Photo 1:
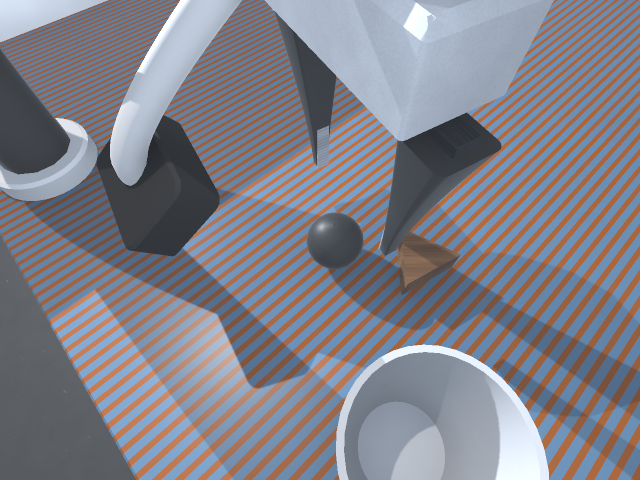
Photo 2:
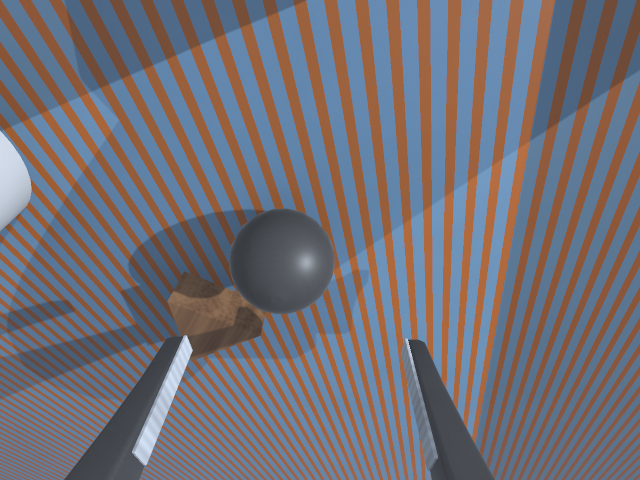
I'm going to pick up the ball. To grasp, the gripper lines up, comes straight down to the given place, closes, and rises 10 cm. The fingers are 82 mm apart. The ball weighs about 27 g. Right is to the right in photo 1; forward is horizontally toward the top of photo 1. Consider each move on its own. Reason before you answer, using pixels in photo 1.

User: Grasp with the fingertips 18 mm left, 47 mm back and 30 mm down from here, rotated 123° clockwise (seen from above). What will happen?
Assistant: Open fingertips: (272, 277) and (383, 281)
Their height above the table: 21 mm
Way in: clear.
Between the pads: nothing. They close 6 mm to the side of it.
Answer: The fingers miss it, and close on air.

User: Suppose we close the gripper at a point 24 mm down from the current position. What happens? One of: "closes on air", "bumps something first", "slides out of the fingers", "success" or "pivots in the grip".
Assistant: Open fingertips: (323, 185) and (379, 261)
Their height above the table: 27 mm
Way in: clear.
The fingers overlap it by 13 mm from their tips.
They meet a corner or a slope.
That's too steep for friction to hold.
Answer: slides out of the fingers

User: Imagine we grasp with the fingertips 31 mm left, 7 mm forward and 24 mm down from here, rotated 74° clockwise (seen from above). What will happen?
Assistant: Open fingertips: (272, 246) and (344, 184)
Their height above the table: 27 mm
Way in: clear.
Between the pads: nothing. They close 3 mm to the side of it.
Answer: The fingers miss it, and close on air.

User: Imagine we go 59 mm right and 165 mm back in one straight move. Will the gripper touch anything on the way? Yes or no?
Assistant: Path of the gripper's tip: (351, 203) to (484, 472)
Height above the table: 51 mm to 51 mm
After 70 mm, a finger hits the cup at (460, 352).
Answer: Yes

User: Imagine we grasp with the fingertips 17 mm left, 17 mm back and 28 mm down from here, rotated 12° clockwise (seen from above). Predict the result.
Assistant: Open fingertips: (312, 201) and (346, 289)
Their height above the table: 23 mm
Way in: clear.
The fingers overlap it by 21 mm from their tips.
Width at the pads: 43 mm
Once gripped, the pads press on it about 10° from head-on.
Weight: about 27 g
Center of mass: (335, 240), 6 mm horizontally from the middle of where it's gripped
The pads can hold that.
Answer: It's held firmly, and lifts cleanly.

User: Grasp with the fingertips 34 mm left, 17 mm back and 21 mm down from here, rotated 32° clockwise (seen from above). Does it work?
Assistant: Open fingertips: (302, 287) and (307, 194)
Their height above the table: 30 mm
Way in: clear.
The fingers overlap it by 5 mm from their tips.
They meet a corner or a slope.
That's too steep for friction to hold.
Answer: No.
